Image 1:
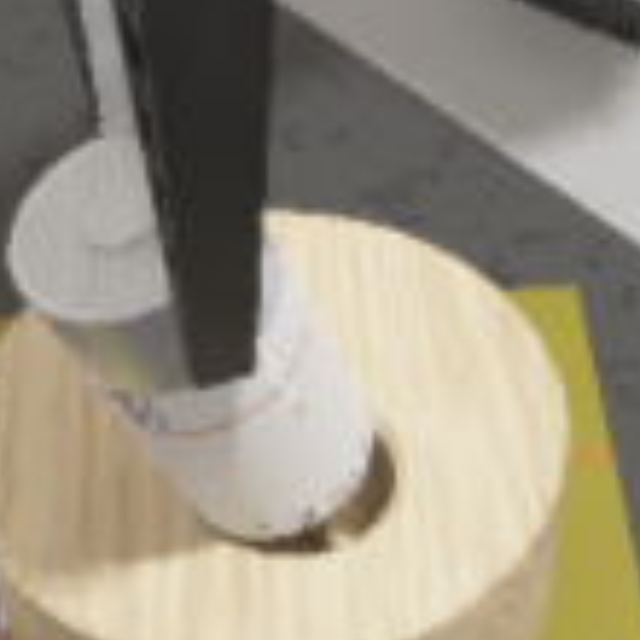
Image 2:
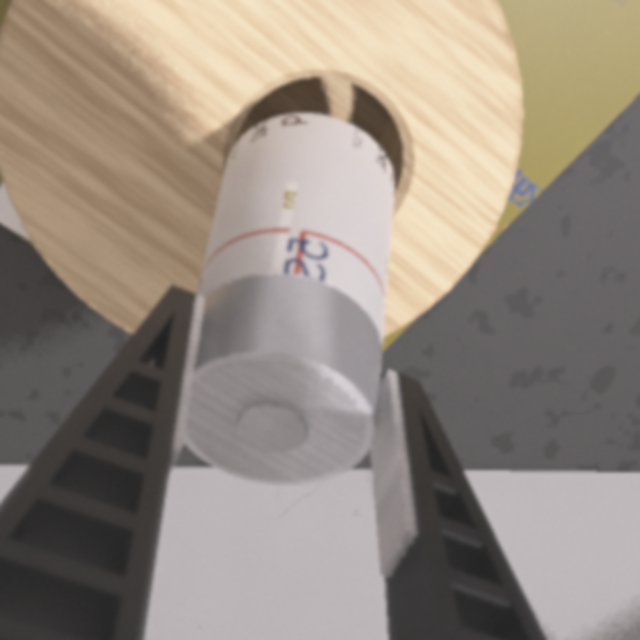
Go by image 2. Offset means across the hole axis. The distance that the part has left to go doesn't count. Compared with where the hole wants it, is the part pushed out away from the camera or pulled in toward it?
Pushed out

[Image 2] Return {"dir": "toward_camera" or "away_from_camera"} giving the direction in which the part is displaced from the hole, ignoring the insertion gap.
{"dir": "away_from_camera"}

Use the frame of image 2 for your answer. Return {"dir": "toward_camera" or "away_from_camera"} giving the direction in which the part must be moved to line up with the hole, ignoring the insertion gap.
{"dir": "toward_camera"}

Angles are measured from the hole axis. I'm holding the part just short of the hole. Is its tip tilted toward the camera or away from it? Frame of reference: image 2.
Toward the camera.

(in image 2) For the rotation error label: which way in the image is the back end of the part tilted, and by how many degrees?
Left, 6°

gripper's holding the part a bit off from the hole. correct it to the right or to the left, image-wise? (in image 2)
to the right

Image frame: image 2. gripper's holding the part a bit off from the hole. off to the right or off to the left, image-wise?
to the left
